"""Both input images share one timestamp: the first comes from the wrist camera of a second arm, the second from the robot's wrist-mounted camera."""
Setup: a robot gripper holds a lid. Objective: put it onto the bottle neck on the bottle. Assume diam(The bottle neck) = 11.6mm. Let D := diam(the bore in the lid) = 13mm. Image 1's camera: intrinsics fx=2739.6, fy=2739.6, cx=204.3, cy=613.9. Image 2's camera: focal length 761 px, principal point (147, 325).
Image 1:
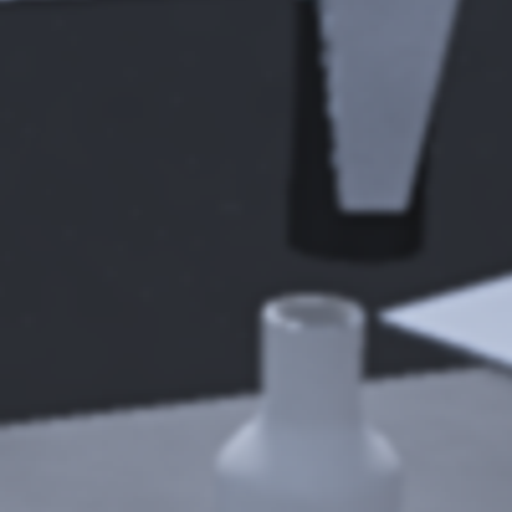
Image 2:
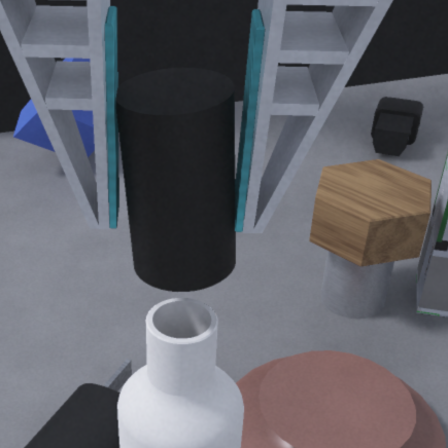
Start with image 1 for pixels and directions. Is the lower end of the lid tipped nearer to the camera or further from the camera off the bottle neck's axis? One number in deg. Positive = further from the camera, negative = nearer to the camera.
-4
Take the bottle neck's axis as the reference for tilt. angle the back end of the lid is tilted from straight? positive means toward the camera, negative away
-4°
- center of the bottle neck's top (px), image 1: (314, 312)
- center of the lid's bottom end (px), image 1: (355, 247)
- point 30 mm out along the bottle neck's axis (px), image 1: (322, 56)
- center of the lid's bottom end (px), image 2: (184, 262)
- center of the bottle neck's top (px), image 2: (181, 319)
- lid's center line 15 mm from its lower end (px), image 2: (179, 177)
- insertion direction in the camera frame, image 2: [0.02, 0.76, 0.65]
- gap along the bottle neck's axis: 7.9 mm
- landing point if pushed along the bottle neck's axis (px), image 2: (184, 301)
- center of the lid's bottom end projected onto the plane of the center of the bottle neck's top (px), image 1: (352, 312)
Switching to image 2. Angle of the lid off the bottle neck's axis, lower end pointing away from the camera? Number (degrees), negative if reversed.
-1
